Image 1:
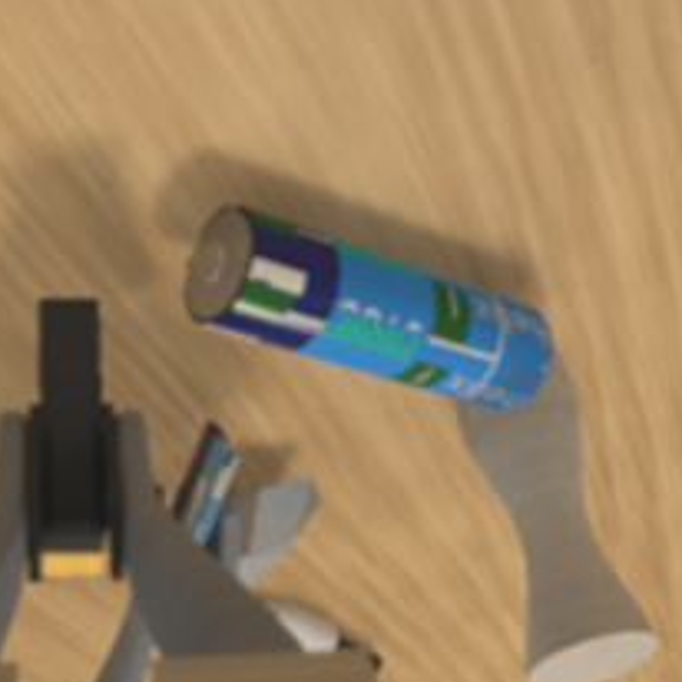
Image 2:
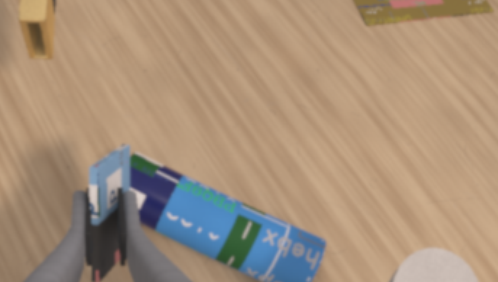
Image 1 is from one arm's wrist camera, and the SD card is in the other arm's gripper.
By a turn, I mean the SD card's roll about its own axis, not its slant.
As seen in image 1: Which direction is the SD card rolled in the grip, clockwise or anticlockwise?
clockwise
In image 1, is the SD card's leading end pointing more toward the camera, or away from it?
toward
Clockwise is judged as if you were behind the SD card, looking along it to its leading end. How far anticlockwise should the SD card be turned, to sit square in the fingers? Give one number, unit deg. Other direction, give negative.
-22
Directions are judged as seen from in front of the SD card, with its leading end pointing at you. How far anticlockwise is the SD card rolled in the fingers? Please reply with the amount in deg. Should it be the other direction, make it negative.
-22
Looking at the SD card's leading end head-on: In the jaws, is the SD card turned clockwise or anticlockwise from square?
clockwise
